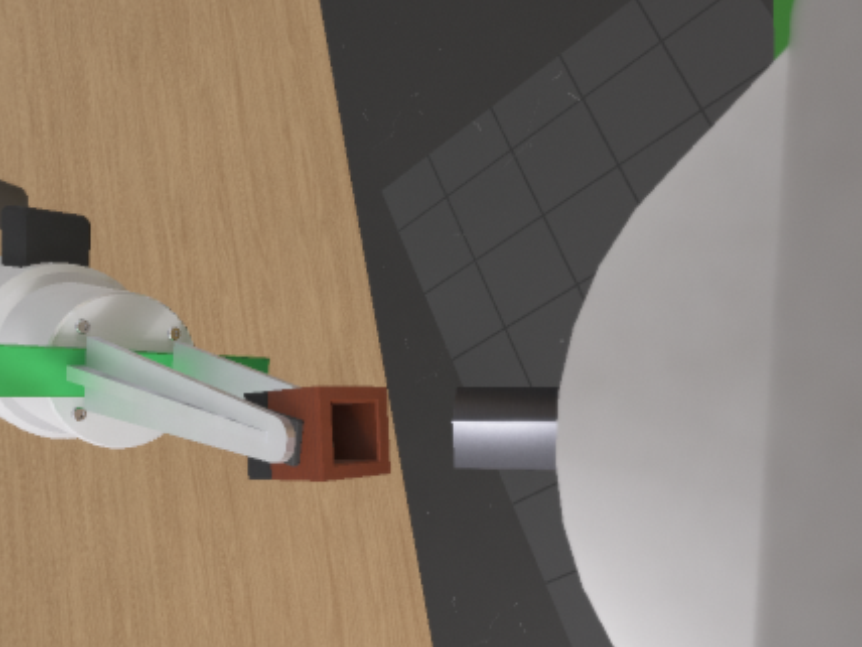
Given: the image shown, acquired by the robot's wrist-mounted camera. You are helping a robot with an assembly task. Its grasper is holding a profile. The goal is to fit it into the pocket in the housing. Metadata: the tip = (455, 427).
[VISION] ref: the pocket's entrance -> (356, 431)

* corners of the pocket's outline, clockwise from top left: (332, 402), (376, 401), (379, 459), (335, 464)
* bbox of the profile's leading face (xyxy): [452, 385, 458, 470]
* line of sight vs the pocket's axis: 43°
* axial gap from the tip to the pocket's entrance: 26 mm
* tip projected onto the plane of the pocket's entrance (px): (381, 430)
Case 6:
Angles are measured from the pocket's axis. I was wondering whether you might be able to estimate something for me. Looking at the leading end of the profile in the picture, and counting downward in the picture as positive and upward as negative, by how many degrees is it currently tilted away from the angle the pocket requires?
-3°
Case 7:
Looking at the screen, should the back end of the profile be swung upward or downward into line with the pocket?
upward
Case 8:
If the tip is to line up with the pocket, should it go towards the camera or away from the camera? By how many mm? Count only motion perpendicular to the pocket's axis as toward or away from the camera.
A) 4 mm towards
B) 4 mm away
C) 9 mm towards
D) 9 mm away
C
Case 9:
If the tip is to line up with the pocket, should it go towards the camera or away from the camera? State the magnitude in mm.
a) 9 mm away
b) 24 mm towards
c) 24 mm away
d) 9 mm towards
d
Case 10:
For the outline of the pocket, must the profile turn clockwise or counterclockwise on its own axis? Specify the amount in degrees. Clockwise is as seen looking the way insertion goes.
clockwise, 32°
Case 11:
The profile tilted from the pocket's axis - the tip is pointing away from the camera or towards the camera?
towards
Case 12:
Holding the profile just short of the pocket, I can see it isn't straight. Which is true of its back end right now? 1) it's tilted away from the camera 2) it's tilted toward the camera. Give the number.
1
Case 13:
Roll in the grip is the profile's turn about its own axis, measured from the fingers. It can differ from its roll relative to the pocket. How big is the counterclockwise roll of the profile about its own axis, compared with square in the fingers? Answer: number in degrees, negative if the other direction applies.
33
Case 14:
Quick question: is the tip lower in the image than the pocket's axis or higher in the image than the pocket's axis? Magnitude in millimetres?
0 mm
